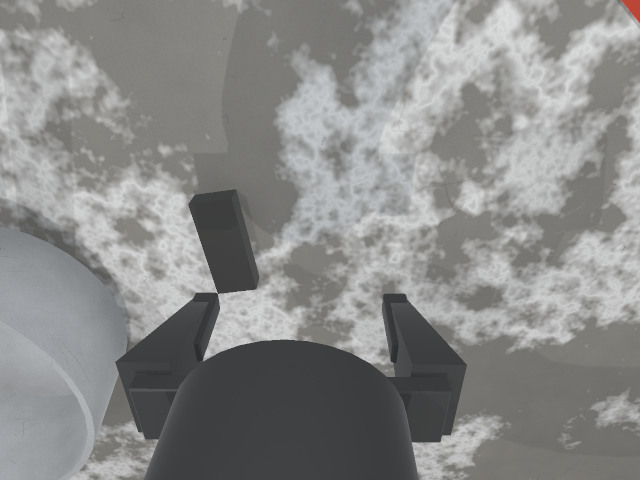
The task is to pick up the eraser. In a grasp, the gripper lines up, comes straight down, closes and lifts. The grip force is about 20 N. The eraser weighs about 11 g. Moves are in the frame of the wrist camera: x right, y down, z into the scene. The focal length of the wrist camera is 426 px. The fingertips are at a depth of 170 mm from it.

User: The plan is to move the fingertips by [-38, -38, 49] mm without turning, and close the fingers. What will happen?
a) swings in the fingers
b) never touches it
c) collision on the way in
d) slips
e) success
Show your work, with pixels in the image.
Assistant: Open fingertips: [168, 214] and [294, 215]
Their height above the table: 5 mm
Way in: clear.
The fingers overlap it by 7 mm from their tips.
Width at the pads: 21 mm
Once gripped, the pads press on it head-on.
Weight: about 11 g
Center of mass: [226, 243], 17 mm horizontally from the middle of where it's gripped
The pads can hold that.
Answer: e
